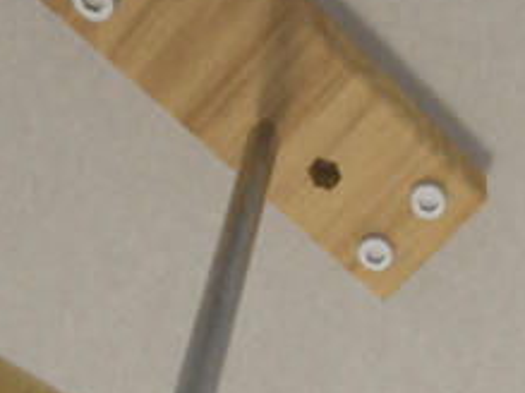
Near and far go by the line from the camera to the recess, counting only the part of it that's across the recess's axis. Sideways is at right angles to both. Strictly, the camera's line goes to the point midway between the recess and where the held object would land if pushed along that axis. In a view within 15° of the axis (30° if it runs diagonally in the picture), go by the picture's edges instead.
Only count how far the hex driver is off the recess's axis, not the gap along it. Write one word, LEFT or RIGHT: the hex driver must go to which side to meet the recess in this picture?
RIGHT
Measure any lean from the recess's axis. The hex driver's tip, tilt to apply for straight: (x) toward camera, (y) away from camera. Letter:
y
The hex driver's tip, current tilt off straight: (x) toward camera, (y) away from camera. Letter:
x
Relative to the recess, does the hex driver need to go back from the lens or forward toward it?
Back from the lens, 3.8 mm.
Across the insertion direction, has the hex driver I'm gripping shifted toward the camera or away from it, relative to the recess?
It has shifted toward the camera.
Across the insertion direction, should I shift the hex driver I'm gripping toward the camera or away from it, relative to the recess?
I should shift it away from the camera.
